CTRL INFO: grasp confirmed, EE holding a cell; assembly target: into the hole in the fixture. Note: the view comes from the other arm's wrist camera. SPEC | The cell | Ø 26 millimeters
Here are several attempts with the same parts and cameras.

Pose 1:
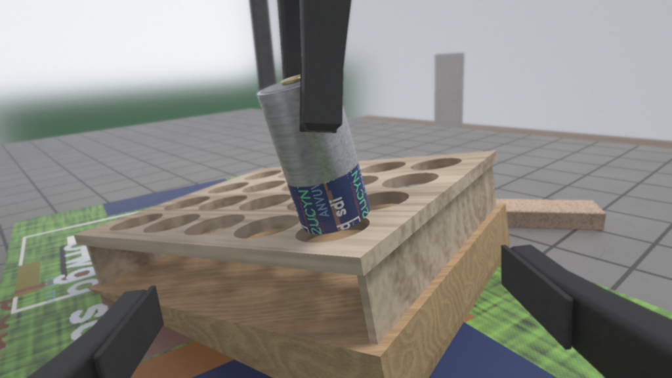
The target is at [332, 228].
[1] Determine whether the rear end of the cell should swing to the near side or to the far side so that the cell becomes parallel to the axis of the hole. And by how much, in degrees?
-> 8.7° to the far side

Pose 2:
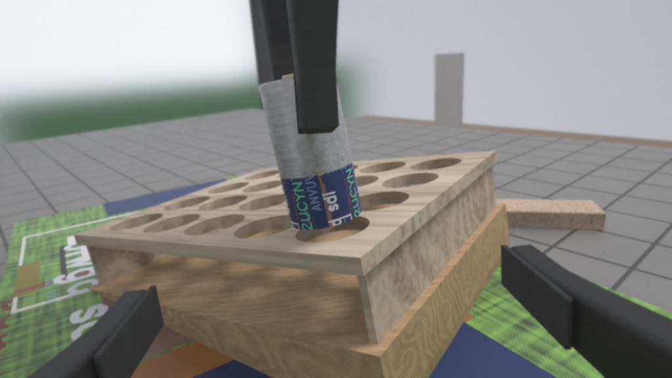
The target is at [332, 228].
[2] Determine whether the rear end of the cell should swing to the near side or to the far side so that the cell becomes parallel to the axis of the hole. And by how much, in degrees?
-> 1.0° to the far side

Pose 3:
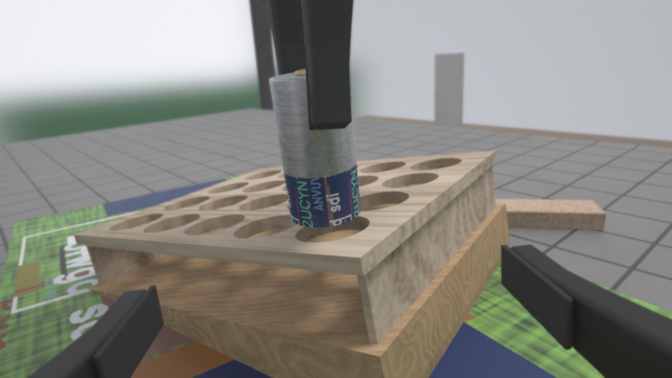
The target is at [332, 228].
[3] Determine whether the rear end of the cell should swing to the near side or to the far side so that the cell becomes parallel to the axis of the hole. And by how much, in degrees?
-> 8.7° to the far side

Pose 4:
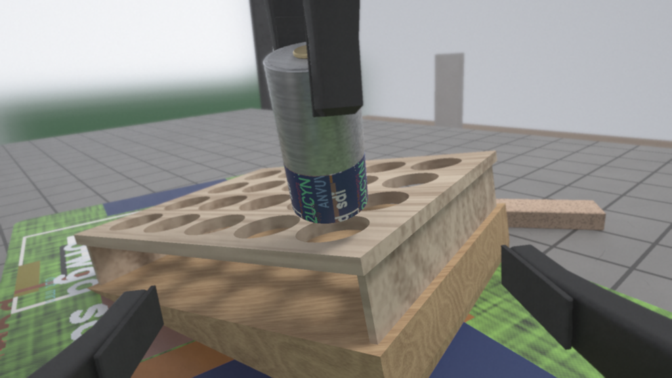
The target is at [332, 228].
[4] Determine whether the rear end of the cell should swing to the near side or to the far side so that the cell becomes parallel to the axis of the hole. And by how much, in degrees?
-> 22.4° to the far side

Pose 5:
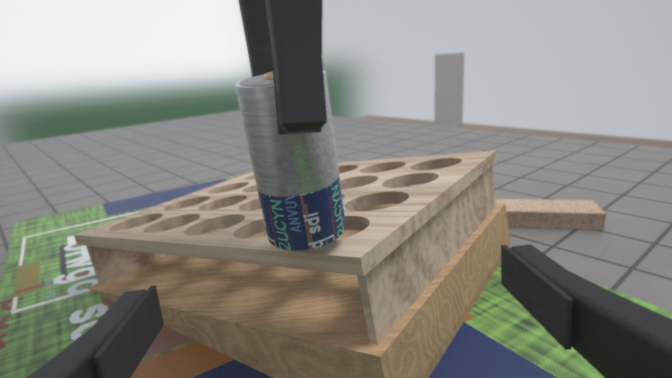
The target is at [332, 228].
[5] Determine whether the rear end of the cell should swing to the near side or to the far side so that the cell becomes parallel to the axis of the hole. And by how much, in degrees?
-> 10.7° to the far side

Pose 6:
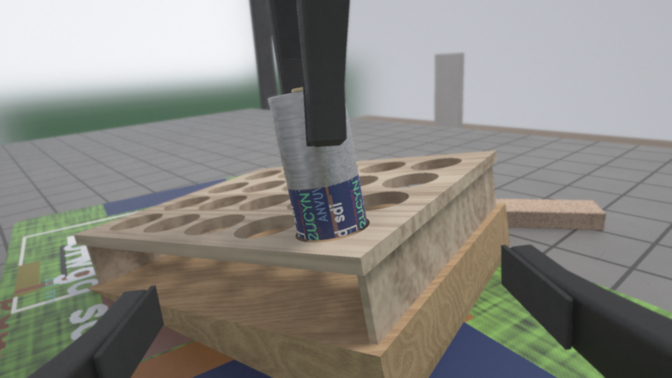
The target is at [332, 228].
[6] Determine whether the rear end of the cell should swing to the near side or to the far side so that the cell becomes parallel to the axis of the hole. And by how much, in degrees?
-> 0.0°

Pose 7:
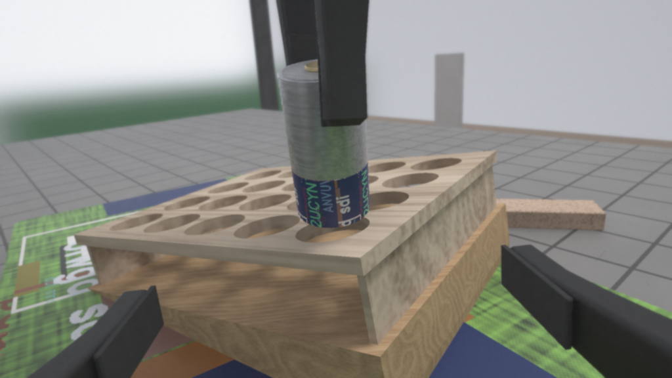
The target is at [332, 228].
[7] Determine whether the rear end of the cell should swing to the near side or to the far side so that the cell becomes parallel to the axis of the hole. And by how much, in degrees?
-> 18.0° to the far side
